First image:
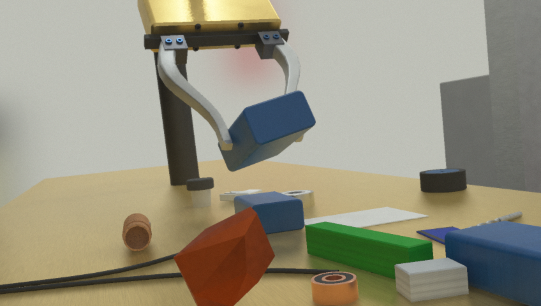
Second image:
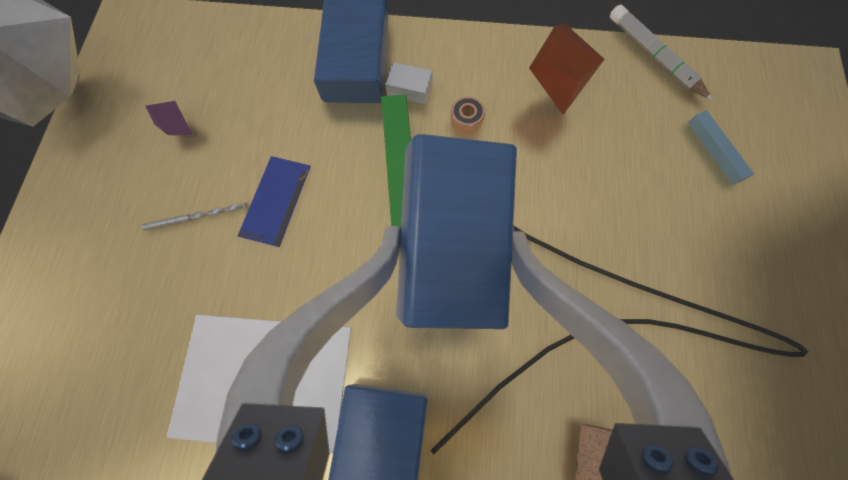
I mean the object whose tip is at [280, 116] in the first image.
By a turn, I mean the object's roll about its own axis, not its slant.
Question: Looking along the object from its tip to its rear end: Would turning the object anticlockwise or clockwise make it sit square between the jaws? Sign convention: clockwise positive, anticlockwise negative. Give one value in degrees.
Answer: 12.7
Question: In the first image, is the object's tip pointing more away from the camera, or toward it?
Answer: Toward
